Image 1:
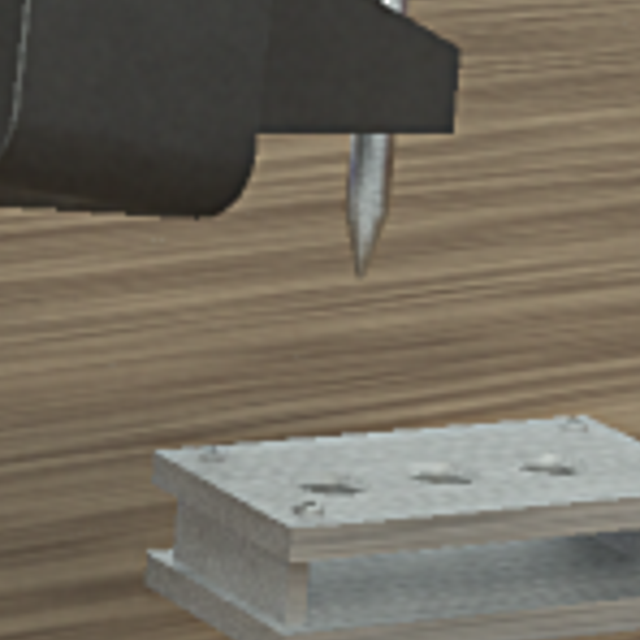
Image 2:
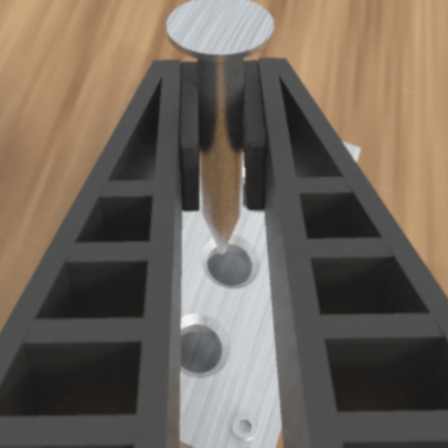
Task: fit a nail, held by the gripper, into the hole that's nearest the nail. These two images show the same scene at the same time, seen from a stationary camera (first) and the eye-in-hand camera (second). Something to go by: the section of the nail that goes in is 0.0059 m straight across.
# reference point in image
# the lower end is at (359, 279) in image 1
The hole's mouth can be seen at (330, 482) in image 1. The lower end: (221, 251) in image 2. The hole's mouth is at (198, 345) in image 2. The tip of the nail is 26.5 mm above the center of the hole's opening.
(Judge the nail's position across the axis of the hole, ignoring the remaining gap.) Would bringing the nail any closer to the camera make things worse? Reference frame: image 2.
No
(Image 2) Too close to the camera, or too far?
Too far.
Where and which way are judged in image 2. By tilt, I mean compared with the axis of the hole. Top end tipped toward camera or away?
away
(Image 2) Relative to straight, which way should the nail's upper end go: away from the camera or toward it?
Its upper end should go toward the camera.
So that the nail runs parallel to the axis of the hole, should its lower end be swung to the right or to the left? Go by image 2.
left
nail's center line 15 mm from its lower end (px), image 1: (371, 162)
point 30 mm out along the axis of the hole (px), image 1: (346, 254)
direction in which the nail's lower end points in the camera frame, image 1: [-0.10, 0.98, -0.18]
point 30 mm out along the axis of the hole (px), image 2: (224, 257)
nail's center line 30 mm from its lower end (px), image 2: (220, 89)
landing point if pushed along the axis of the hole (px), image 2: (199, 328)
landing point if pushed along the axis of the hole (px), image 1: (345, 479)
